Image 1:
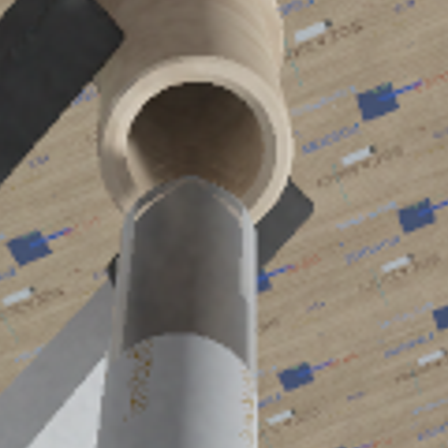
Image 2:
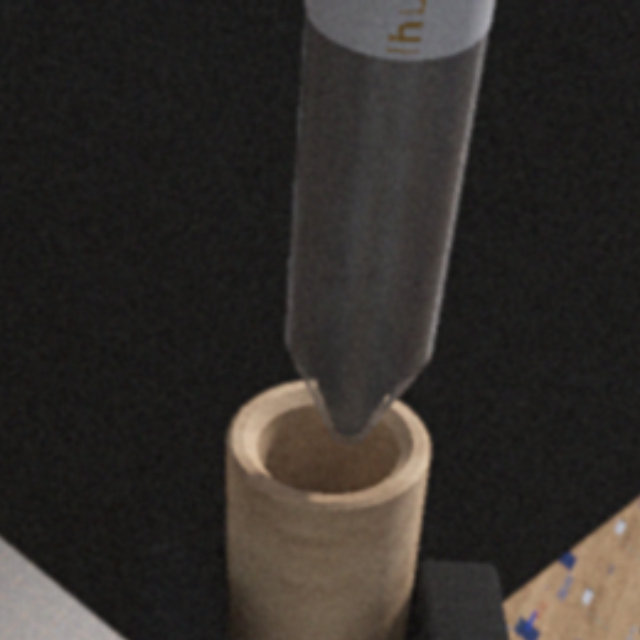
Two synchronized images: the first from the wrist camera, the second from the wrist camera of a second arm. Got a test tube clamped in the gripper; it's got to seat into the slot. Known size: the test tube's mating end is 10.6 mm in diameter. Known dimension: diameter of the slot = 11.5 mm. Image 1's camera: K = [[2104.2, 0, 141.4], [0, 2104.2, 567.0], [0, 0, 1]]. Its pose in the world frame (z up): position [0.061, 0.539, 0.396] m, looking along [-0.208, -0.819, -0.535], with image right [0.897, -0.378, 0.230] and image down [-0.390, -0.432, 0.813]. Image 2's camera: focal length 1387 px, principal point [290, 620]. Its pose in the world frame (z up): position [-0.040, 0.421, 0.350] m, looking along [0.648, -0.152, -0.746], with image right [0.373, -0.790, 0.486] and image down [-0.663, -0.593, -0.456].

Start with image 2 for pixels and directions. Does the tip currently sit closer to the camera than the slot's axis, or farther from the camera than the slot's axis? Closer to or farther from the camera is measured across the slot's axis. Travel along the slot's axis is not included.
closer

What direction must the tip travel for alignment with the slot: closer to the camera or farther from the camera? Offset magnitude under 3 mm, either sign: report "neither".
neither

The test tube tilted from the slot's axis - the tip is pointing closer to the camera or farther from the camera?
farther

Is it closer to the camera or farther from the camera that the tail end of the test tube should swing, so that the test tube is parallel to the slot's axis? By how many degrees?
farther, 6°

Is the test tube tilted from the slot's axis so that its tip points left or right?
left

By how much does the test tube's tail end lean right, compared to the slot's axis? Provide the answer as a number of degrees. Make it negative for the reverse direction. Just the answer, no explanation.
2
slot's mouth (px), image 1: [195, 153]
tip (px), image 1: [191, 189]
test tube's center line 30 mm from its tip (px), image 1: [180, 371]
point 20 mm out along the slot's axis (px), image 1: [204, 239]
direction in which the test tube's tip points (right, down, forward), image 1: [0.04, -0.57, 0.82]
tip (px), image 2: [347, 433]
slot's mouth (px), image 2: [328, 438]
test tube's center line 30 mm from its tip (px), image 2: [389, 77]
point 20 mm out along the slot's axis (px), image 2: [343, 210]
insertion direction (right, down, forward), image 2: [-0.03, 0.69, 0.72]
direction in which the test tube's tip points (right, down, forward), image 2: [-0.05, 0.61, 0.79]
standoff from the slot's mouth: 2.2 mm
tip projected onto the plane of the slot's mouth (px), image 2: [345, 455]
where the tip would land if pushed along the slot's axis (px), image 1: [190, 181]
